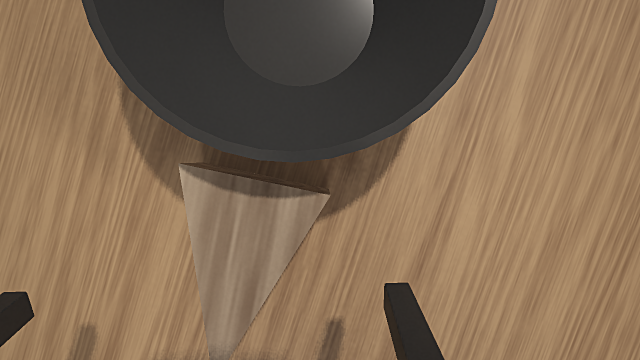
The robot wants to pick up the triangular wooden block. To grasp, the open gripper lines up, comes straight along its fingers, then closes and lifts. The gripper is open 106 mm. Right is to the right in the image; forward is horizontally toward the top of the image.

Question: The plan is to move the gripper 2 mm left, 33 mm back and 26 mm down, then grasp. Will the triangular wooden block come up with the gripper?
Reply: No.

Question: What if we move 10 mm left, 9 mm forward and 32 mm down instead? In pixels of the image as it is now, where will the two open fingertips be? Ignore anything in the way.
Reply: (70, 247) and (344, 240)

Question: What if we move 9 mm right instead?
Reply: (59, 304) and (412, 296)
